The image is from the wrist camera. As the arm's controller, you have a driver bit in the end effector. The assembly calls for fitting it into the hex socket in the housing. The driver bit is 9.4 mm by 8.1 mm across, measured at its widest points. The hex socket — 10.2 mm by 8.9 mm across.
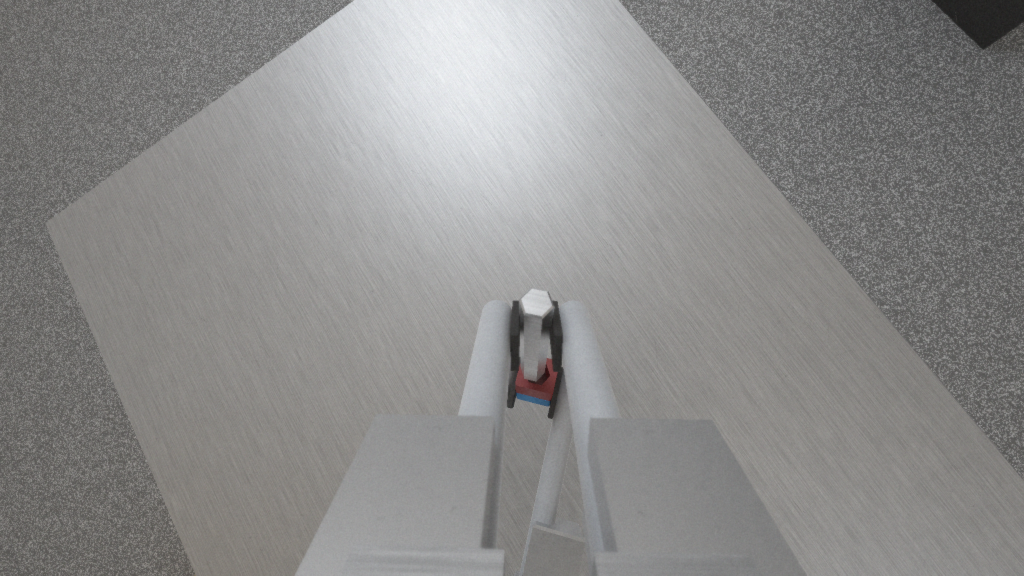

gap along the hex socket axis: 0.004 m
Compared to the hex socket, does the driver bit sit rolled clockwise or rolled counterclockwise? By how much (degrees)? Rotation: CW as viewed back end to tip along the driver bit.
counterclockwise, 0.7°
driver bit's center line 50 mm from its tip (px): (535,320)
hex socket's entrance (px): (537,372)
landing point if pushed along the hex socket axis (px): (532,372)
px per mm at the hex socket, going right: 2.6
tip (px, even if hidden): (532,370)
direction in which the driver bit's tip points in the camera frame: [0.03, 0.45, 0.89]
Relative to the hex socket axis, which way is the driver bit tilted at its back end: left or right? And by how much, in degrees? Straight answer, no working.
0.0°
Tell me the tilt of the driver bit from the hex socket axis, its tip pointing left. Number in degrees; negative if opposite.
0.0
